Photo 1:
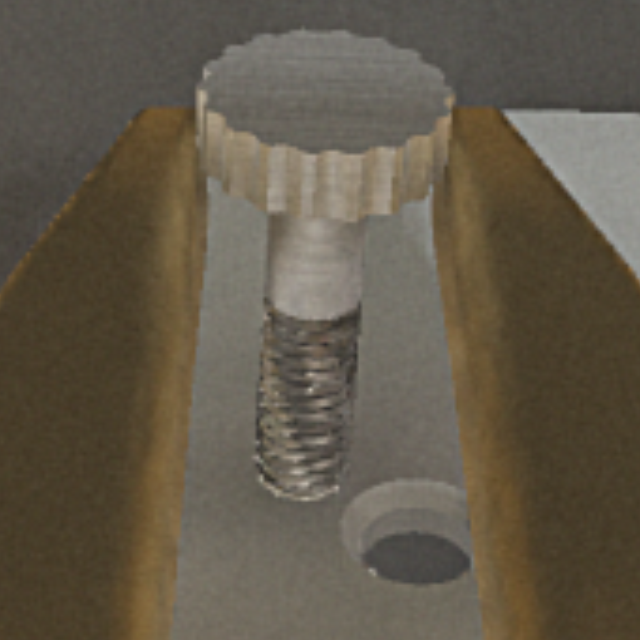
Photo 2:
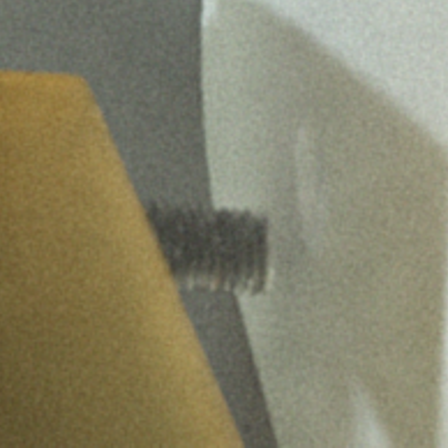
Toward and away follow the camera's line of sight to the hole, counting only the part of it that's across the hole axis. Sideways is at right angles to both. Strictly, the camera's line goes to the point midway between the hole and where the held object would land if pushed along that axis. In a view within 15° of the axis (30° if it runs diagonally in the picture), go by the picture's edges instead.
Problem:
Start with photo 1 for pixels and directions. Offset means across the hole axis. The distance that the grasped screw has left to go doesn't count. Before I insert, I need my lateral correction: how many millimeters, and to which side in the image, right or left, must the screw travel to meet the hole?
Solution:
7.2 mm, right
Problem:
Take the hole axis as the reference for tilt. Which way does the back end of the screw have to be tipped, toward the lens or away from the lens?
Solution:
Away from the lens
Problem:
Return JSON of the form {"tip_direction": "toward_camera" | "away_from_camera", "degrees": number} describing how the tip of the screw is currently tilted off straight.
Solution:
{"tip_direction": "away_from_camera", "degrees": 2}
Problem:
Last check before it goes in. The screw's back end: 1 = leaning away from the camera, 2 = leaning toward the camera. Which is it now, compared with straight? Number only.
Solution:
2
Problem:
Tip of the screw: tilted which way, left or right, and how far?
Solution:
3° to the left
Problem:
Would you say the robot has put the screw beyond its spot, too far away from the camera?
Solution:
Yes
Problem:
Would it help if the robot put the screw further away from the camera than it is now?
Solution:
No
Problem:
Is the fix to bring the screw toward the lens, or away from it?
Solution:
Toward the lens, 2.2 mm.
